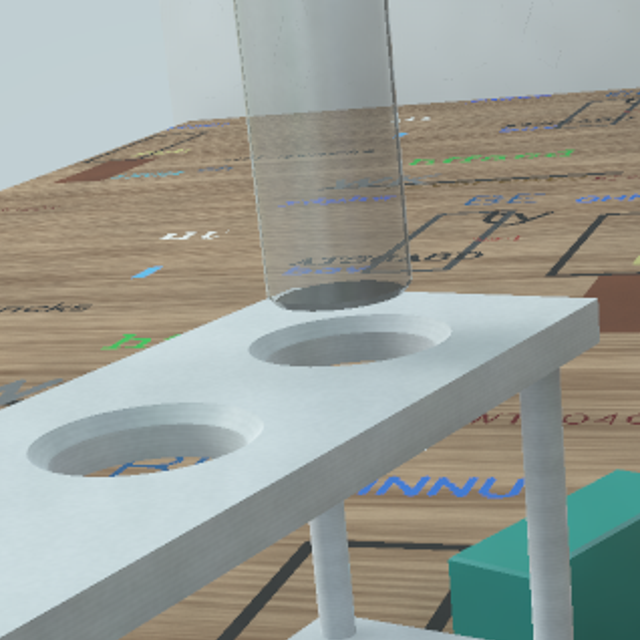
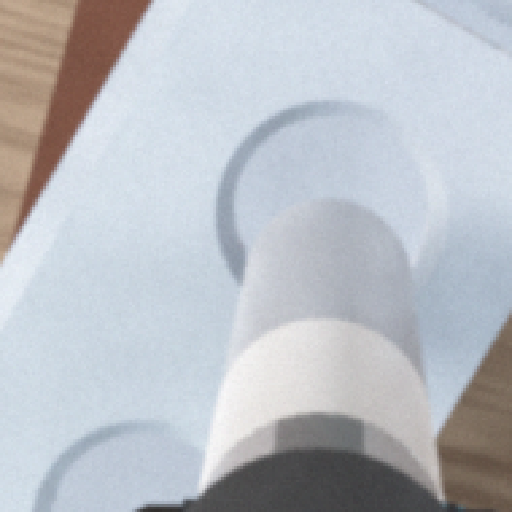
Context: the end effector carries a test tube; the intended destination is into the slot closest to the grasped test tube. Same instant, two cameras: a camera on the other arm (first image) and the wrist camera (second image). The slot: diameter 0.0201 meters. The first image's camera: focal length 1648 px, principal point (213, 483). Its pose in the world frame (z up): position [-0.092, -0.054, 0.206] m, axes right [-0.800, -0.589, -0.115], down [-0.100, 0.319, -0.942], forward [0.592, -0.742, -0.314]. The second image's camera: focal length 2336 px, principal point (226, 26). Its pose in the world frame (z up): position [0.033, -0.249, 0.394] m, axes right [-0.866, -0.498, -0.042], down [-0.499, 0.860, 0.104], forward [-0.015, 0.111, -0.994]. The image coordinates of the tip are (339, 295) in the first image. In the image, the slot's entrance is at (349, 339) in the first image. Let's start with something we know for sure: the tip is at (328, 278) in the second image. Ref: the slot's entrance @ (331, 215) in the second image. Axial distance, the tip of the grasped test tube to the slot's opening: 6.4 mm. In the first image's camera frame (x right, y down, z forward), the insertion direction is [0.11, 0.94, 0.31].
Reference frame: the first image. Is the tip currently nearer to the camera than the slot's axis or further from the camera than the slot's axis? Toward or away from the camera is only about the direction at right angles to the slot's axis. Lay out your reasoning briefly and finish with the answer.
Tip at (339, 295), slot at (349, 339)
Gap along the axis ≈ 6.4 mm
Pushed straight in, it lands at (345, 350)
Its miss has a component of 10.7 px nearer to the camera
Scale that way ≈ 2.11 px/mm
Offset = 10.7 / 2.11 = 5.1 mm
=> nearer
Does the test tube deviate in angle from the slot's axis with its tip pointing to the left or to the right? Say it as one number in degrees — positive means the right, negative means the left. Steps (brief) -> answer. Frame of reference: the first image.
Tip at (339, 295)
30 mm back along its center line: (312, 21)
If it were straight, that would be at (314, 20)
The difference has a component of 2.1 px to the left
At about 9.39 px/mm, that's 2.1 / 9.39 = 0.2 mm
Its tail end leans asin(0.2 / 30) = 0° that way
=> 0
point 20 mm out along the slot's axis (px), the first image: (333, 167)
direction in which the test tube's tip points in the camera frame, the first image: [0.12, 0.94, 0.31]
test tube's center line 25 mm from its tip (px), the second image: (326, 337)
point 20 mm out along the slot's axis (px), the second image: (331, 254)
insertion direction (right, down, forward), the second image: [0.04, -0.10, 0.99]
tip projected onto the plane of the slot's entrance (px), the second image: (328, 264)
